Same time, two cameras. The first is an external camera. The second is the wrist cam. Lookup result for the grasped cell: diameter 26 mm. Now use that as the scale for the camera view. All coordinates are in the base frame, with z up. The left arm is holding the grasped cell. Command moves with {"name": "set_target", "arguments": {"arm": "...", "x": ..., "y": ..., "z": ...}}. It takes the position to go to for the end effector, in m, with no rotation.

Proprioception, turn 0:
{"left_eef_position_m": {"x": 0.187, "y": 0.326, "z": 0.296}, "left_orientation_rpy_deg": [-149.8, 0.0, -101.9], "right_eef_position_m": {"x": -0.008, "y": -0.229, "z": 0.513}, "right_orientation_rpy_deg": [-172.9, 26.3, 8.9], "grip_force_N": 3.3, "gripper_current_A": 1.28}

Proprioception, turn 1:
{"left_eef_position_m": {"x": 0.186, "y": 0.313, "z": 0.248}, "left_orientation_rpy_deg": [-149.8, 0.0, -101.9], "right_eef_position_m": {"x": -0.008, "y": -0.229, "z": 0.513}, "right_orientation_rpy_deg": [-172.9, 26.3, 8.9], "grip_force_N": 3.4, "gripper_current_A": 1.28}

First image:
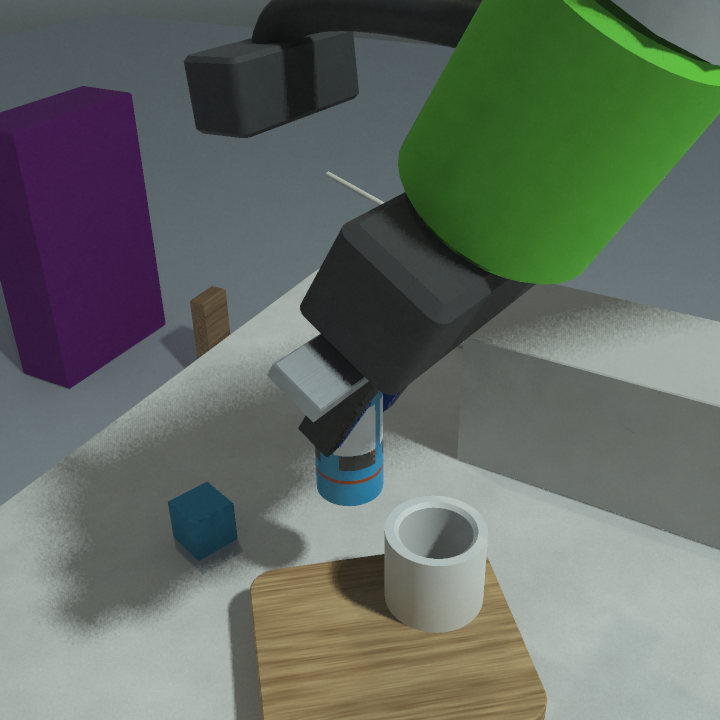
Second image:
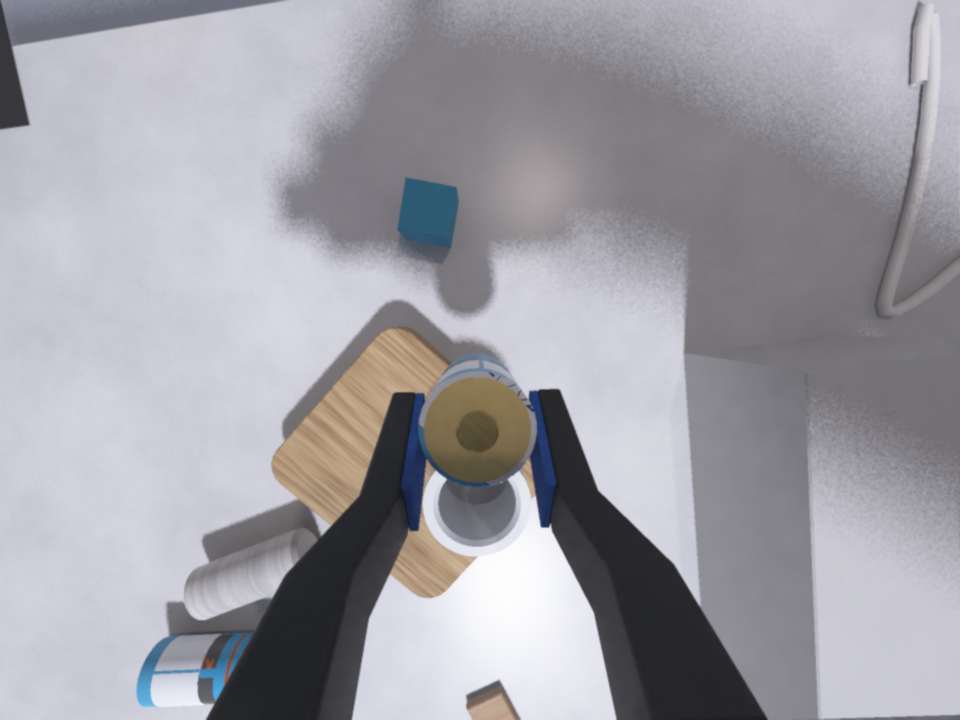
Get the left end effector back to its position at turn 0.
{"name": "set_target", "arguments": {"arm": "left", "x": 0.187, "y": 0.326, "z": 0.296}}
